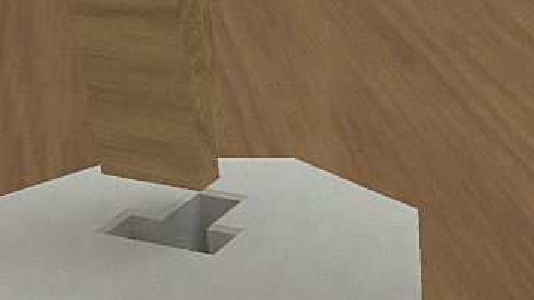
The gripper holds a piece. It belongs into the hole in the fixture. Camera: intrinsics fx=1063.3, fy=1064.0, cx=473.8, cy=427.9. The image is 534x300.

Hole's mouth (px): (189, 215)
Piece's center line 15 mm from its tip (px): (170, 83)
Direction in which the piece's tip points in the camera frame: [-0.03, 0.81, 0.59]
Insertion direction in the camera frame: [-0.03, 0.81, 0.59]
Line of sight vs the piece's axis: 68 degrees
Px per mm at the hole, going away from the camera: 2.2
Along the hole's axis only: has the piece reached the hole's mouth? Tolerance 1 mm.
No
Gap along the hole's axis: 11.1 mm
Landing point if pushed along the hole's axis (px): (189, 215)
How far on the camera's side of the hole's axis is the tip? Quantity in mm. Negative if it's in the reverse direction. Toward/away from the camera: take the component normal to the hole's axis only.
0.0
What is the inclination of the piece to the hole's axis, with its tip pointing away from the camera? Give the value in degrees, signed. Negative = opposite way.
0
